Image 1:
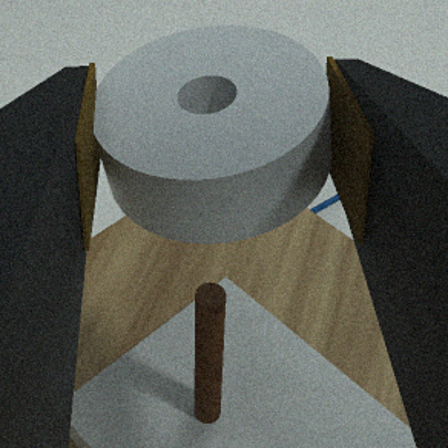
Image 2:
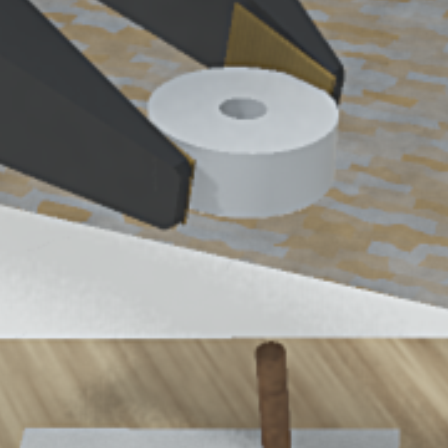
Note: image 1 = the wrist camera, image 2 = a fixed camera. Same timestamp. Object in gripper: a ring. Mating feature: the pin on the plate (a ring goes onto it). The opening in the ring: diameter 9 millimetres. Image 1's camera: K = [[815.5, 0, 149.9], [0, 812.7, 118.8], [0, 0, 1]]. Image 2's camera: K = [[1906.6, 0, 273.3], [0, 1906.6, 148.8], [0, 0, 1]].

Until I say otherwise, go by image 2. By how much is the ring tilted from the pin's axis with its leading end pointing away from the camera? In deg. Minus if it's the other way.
-6
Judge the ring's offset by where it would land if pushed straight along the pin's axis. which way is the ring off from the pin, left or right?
left
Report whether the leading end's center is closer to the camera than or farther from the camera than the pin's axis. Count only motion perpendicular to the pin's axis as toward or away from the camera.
Farther
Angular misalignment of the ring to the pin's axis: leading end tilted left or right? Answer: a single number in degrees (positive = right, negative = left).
-6
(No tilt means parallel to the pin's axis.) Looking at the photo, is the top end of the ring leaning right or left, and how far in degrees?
Right, 6°
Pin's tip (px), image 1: (210, 294)
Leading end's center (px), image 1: (217, 158)
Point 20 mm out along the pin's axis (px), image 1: (212, 226)
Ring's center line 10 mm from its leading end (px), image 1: (209, 111)
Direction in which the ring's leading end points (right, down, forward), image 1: [0.18, 0.75, 0.64]
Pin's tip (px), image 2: (270, 351)
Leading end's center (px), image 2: (240, 171)
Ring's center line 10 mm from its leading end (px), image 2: (242, 124)
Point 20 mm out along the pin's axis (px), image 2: (265, 271)
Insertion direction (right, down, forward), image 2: [0.05, 0.83, 0.56]
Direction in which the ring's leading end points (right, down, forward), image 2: [-0.05, 0.88, 0.47]
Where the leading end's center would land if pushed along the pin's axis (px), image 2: (252, 341)
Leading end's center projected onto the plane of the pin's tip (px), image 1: (213, 315)
